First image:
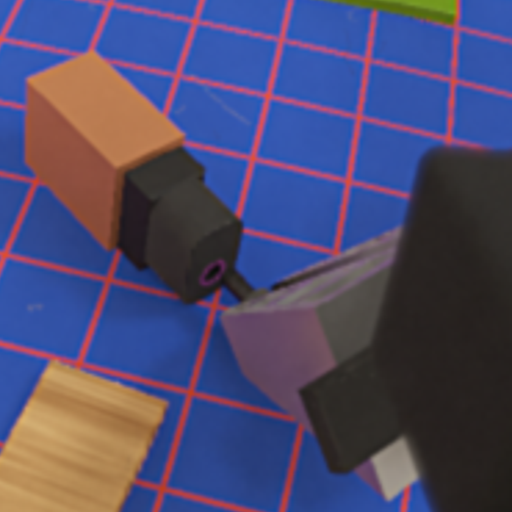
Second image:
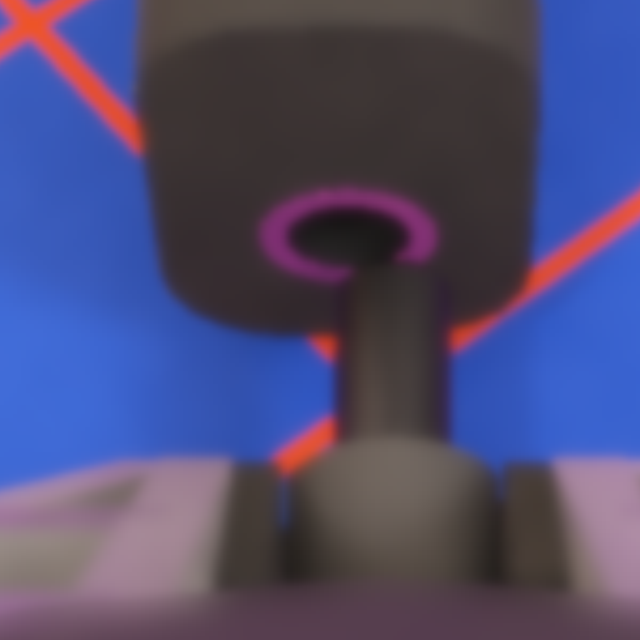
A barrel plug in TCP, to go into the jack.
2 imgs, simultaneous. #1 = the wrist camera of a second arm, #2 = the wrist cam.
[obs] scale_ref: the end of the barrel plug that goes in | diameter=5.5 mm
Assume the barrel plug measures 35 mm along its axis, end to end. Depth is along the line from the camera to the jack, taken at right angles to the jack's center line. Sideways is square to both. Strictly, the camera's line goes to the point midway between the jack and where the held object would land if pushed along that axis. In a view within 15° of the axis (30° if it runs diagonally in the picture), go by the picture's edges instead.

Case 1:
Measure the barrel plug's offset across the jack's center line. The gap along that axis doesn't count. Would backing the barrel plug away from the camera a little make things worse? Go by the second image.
No
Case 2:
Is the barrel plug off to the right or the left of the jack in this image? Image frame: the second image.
The right
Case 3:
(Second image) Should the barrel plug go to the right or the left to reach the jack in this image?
The left
